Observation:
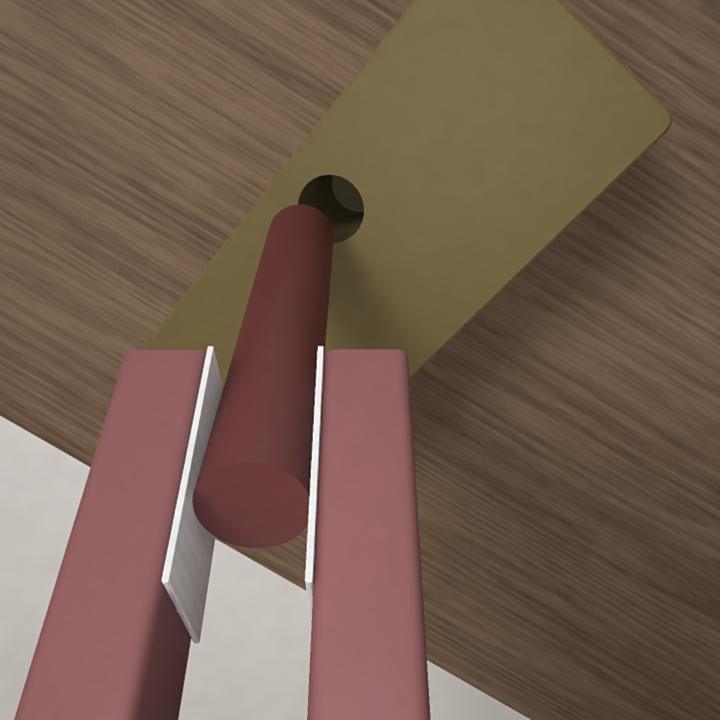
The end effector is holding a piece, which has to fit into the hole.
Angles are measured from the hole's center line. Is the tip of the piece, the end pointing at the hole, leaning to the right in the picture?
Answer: No

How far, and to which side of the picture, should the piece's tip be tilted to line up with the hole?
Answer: 9.5° to the right

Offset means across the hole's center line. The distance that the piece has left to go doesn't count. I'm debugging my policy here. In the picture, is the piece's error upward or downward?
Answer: Downward

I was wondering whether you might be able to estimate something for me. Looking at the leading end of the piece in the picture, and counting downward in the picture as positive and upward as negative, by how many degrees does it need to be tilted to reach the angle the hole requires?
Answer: +10.4°

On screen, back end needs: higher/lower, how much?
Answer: Higher, 10.4°

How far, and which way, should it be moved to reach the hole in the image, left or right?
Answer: 5 mm right

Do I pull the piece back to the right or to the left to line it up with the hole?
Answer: right

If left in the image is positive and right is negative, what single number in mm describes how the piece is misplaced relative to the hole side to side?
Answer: +5 mm
